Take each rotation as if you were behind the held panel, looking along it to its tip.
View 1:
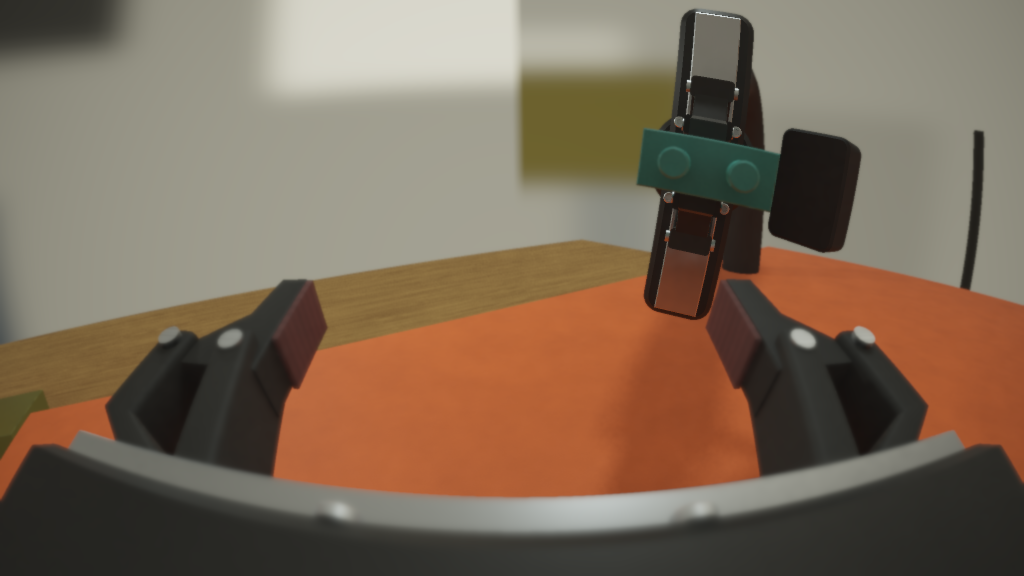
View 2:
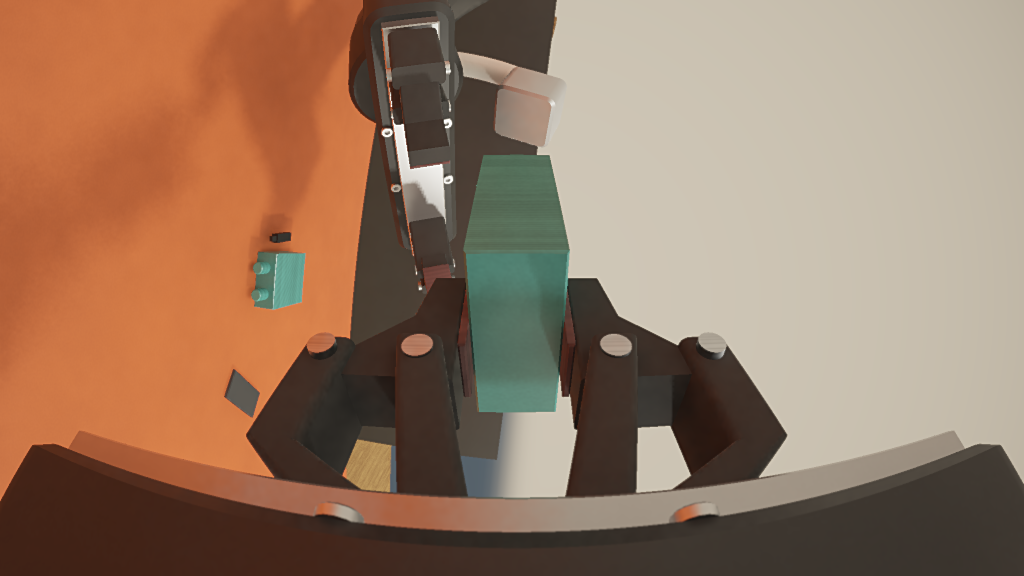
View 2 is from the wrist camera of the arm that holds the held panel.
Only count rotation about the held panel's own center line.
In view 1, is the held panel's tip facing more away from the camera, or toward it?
Toward
